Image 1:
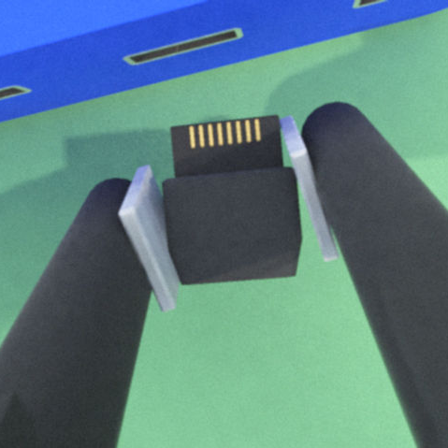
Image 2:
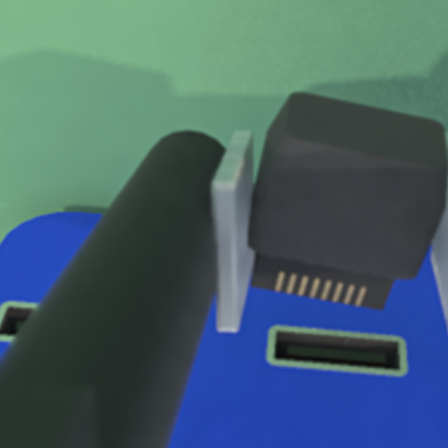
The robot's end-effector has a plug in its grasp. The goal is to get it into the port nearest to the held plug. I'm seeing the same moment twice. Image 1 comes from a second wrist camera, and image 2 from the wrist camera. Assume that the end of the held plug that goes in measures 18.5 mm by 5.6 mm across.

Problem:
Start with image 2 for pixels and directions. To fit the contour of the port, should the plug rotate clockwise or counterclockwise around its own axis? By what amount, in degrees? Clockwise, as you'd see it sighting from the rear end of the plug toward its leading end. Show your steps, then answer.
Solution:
Across its leading end, its midline runs from (251, 273) to (382, 297)
Matched to the port, that would run from (251, 273) to (382, 297)
So it's rolled about 0°
Answer: 0°
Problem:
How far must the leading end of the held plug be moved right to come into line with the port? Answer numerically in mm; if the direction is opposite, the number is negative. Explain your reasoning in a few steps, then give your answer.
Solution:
Leading end at (317, 285), port at (337, 350)
Gap along the axis ≈ 14.7 mm
Pushed straight in, it lands at (307, 357)
Its miss has a component of 28.6 px left
Scale that way ≈ 6.69 px/mm
Offset = 28.6 / 6.69 = 4.3 mm
Answer: 4.3
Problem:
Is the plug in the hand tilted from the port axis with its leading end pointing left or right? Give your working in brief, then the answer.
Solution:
Leading end at (317, 285)
20 mm back along its center line: (353, 174)
If it were straight, that would be at (333, 168)
The difference has a component of 20.3 px right
At about 8.1 px/mm, that's 20.3 / 8.1 = 2.5 mm
Its rear end leans asin(2.5 / 20) = 7° that way, so its leading end points left
Answer: left
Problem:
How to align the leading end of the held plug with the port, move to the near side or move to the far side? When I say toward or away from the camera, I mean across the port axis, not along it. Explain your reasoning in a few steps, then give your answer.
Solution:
Image 2: leading end at (317, 285), port at (337, 350)
Image 1: leading end at (225, 122), port at (183, 47)
Let g be the gap along the axis, d the offset away from image 2's camera, and s the offset to the right in image 2
s ≈ -4.3 mm
In image 2 it looks 8.3 mm out along the axis: 0.69 g + 0.73 d + 0.02 s = 8.3
In image 1 it looks 13.8 mm out along the axis: 0.98 g + 0.22 d + 0.01 s = 13.8
Solving: g = 14.7 mm, d = -2.4 mm
Answer: far side
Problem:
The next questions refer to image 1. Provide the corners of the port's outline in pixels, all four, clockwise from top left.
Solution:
(128, 57), (234, 29), (237, 37), (136, 63)
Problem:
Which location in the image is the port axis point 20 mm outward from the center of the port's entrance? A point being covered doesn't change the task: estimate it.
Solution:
(208, 158)
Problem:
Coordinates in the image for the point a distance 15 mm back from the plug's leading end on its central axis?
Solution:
(233, 208)
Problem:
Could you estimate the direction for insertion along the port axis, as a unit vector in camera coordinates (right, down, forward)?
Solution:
[-0.22, -0.98, -0.04]
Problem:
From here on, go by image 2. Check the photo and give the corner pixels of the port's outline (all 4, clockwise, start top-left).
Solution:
(275, 330), (398, 341), (400, 371), (273, 359)
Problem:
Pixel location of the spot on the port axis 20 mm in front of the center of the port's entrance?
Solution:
(354, 250)
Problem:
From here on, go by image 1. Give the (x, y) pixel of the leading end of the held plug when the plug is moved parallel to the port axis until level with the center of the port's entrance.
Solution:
(206, 38)
